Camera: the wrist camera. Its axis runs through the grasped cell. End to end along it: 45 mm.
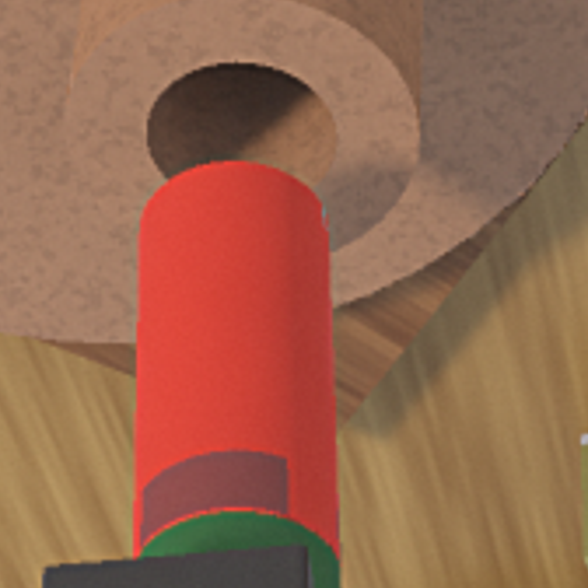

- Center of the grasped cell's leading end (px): (233, 227)
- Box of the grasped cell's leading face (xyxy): [143, 159, 324, 292]
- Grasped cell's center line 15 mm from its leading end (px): (235, 432)
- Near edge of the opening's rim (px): (247, 62)
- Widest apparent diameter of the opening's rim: 191 px
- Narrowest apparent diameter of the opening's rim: 147 px
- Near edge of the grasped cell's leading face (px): (239, 159)
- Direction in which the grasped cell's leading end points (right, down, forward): [0.00, -0.83, 0.56]
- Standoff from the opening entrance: 7.3 mm
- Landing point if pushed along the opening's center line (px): (241, 138)

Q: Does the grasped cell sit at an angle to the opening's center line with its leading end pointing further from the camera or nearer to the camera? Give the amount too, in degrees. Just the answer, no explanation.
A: 1 degree nearer

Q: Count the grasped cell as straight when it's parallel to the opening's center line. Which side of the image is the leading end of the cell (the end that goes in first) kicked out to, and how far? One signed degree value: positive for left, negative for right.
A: 4°

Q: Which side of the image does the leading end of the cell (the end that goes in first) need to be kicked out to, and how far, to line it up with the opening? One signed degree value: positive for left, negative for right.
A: -4°

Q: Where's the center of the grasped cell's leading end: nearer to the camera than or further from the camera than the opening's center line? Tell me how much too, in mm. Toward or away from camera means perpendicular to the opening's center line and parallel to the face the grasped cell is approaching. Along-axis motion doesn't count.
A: 0.0 mm
